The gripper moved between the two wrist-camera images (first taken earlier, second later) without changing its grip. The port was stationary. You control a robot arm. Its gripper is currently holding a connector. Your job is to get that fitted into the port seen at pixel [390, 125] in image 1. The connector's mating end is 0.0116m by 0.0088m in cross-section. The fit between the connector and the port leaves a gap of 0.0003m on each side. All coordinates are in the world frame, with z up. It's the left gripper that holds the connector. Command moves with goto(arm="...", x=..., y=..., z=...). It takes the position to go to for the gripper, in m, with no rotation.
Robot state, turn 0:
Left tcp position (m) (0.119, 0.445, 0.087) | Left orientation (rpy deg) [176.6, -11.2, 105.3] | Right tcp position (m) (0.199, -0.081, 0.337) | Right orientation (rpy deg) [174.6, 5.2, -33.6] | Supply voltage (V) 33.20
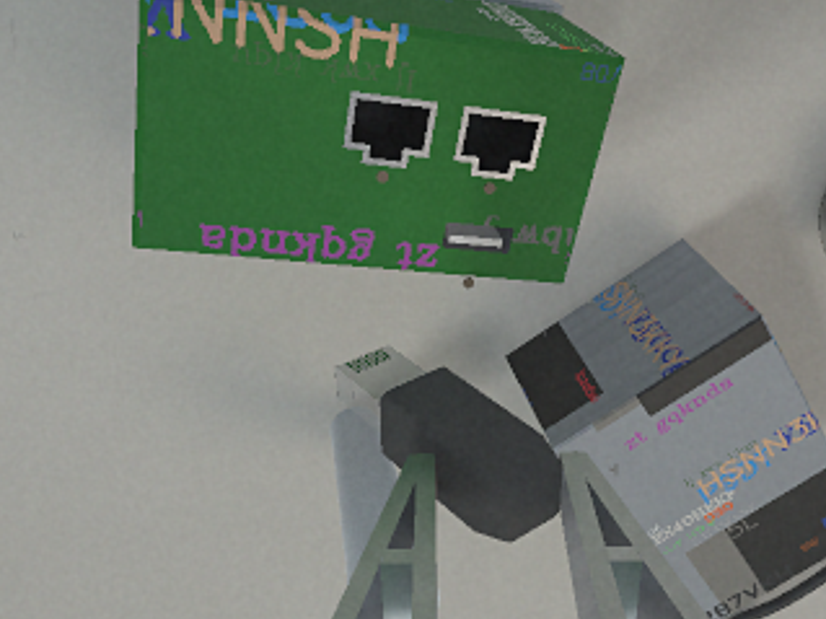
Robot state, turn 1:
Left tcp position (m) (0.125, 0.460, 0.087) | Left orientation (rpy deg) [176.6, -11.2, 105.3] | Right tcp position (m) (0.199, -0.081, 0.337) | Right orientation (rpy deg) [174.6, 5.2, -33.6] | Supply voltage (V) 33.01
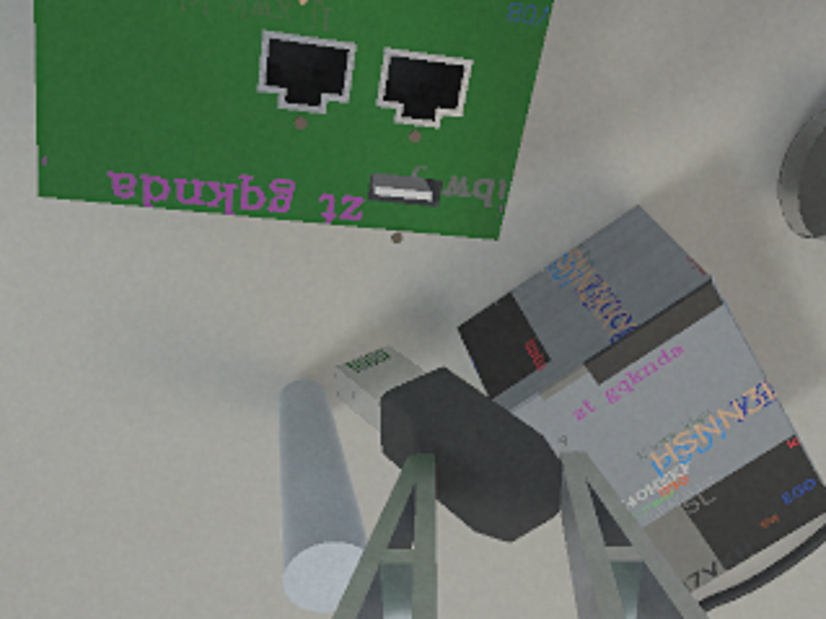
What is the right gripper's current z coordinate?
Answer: 0.337 m
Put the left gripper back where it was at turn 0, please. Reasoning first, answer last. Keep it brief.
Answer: Now at (0.125, 0.460, 0.087)
Move by (-0.006, -0.015, 0.000)
x: 0.125 - 0.006 = 0.119
y: 0.460 - 0.015 = 0.445
z: 0.087 + 0.000 = 0.087
Answer: goto(arm="left", x=0.119, y=0.445, z=0.087)
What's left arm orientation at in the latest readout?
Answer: [176.6, -11.2, 105.3]
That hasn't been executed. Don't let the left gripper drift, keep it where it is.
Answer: goto(arm="left", x=0.125, y=0.460, z=0.087)
